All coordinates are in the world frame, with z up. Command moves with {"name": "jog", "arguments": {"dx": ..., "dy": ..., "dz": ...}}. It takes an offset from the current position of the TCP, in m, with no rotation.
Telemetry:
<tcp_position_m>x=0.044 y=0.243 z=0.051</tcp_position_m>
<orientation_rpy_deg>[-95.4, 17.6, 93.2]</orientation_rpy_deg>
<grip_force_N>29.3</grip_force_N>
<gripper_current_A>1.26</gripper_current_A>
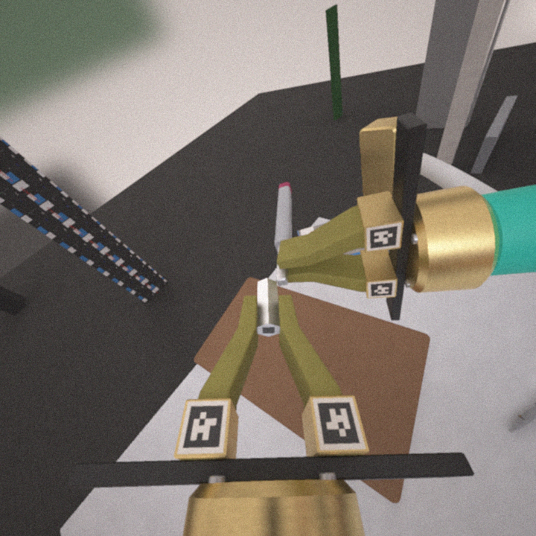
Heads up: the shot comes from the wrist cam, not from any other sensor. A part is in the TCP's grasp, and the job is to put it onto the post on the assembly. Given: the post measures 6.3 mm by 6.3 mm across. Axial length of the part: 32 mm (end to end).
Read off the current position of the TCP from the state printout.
x=0.044 y=0.243 z=0.051
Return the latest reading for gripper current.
1.26 A
